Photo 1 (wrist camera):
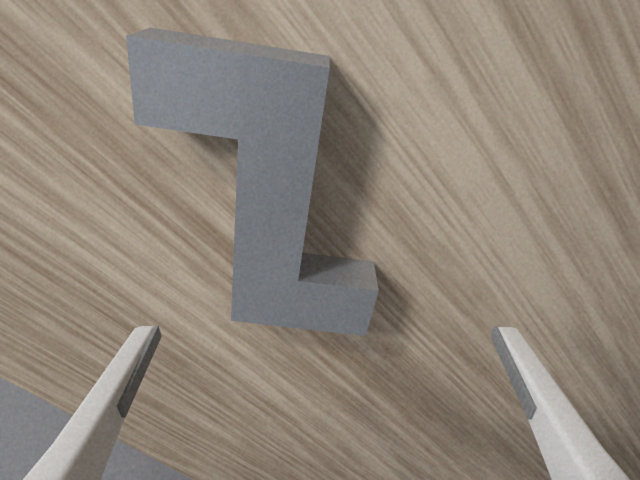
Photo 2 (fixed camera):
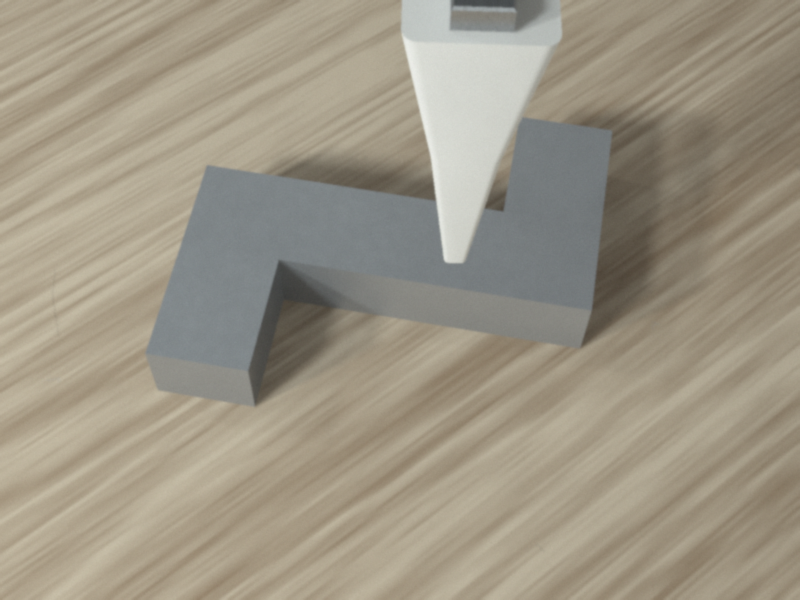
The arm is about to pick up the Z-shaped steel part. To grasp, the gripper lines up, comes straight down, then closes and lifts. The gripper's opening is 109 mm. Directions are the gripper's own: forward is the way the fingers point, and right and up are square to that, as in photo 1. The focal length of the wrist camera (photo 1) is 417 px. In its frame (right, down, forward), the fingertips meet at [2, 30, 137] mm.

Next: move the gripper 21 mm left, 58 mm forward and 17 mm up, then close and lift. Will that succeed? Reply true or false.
true

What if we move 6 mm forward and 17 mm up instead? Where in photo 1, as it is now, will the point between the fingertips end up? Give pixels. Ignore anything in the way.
[325, 278]

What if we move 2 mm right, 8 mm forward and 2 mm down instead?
[331, 319]
